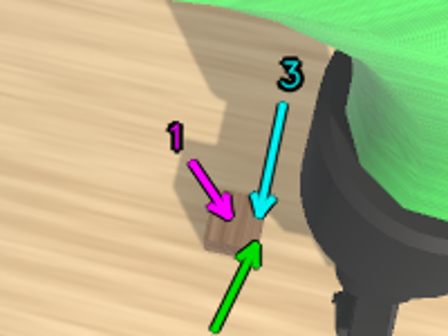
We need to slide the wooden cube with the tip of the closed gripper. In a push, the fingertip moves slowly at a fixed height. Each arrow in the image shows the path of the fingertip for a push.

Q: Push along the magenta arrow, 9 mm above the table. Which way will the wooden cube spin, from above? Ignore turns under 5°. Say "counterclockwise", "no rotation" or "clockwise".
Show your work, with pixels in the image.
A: The push goes from [192, 163] to [228, 216].
In the image, it goes mostly down.
The center of mass is at [235, 225].
The push's line passes through the center of mass.
Pushing down, through the center of mass, slides it with almost no turn.
Answer: no rotation
